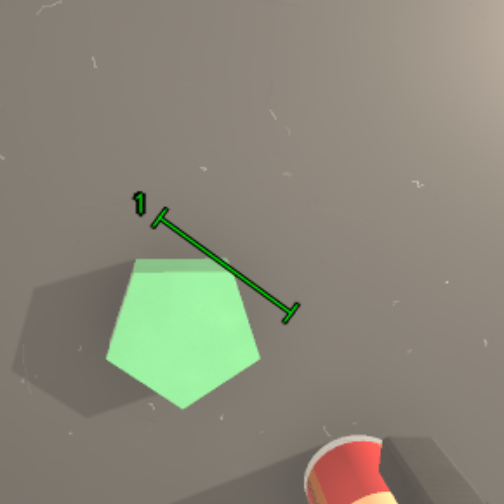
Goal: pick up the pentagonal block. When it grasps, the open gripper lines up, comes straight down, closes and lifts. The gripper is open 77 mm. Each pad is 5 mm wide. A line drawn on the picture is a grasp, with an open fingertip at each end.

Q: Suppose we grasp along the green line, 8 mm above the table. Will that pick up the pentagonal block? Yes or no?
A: No
